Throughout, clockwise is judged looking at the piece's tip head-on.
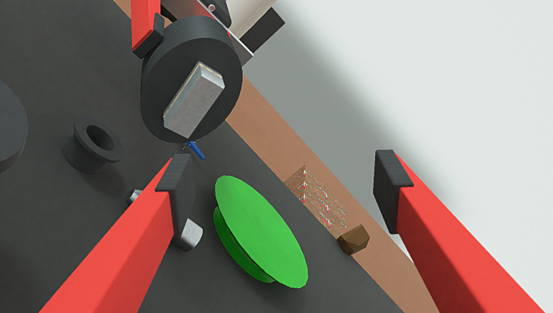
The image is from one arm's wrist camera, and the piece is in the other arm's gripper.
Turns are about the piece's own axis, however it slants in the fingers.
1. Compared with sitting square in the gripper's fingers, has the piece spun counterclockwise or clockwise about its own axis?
counterclockwise

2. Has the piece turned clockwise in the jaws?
no
